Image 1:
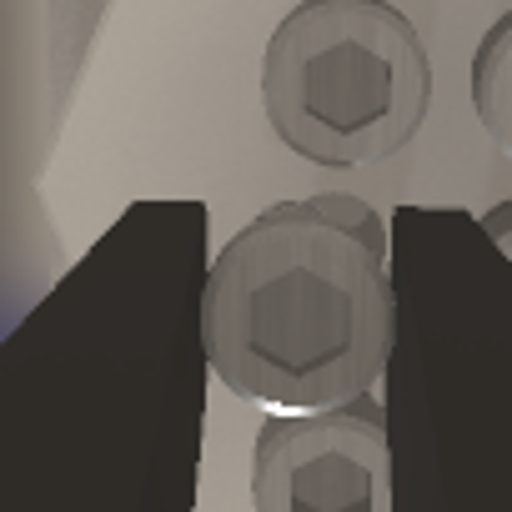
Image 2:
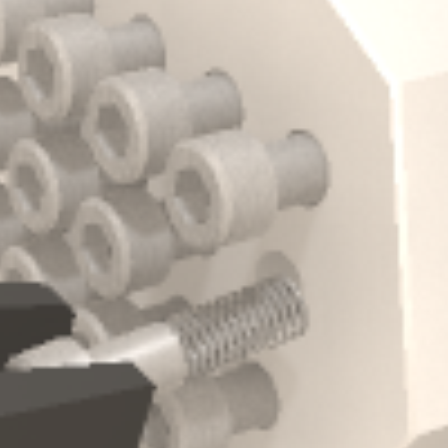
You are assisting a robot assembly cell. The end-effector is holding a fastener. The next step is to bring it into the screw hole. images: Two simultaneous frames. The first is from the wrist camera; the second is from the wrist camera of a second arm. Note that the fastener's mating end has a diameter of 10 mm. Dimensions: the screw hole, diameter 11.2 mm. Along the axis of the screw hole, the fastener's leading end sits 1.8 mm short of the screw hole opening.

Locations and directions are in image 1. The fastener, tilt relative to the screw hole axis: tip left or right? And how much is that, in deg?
left, 1°
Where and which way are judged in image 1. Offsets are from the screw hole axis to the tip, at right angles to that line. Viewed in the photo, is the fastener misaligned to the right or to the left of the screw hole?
Left
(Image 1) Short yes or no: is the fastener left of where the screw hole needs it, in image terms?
Yes
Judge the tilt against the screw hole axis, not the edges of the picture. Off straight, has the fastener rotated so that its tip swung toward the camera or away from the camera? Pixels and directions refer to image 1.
Away from the camera
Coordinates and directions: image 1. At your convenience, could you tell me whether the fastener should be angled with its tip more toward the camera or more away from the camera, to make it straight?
Toward
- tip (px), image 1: x=291, y=247
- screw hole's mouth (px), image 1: x=333, y=243
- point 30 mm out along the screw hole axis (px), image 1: x=342, y=333
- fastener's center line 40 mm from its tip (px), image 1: x=298, y=314
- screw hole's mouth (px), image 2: x=278, y=287
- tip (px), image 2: x=288, y=305
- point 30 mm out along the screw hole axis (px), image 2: x=108, y=335
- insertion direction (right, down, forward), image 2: [0.89, -0.26, 0.38]
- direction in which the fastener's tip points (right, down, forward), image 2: [0.89, -0.36, 0.28]
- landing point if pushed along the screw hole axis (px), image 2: x=297, y=302
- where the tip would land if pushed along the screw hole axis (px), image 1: x=291, y=242
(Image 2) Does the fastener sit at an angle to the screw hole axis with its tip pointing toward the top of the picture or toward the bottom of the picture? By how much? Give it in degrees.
up, 5°
